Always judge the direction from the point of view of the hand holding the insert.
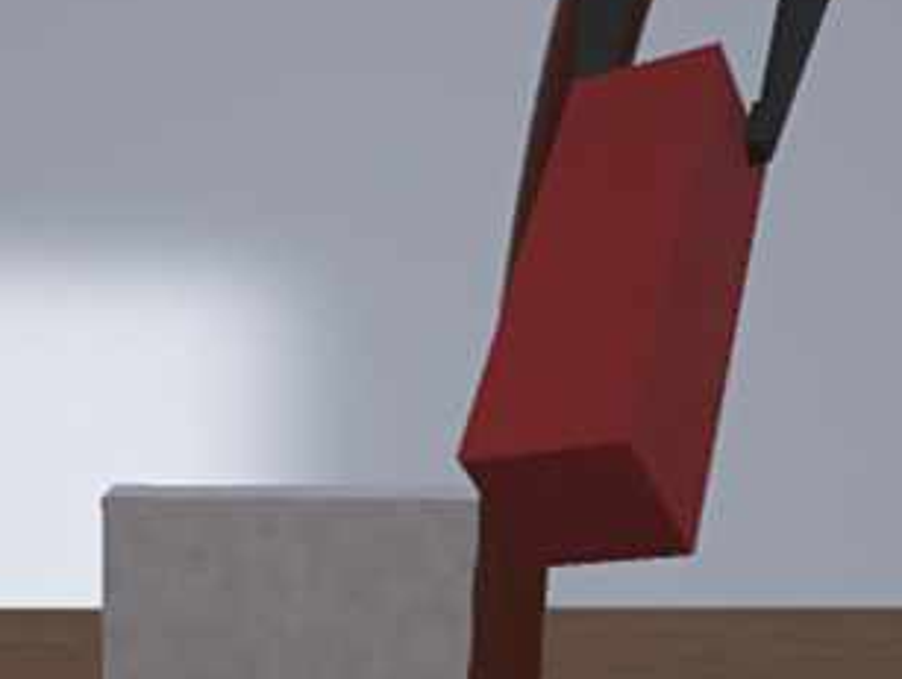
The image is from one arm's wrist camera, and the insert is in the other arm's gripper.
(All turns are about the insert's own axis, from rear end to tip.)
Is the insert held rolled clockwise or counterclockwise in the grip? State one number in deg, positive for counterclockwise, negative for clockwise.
-10

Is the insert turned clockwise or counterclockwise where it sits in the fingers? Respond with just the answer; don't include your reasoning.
Clockwise
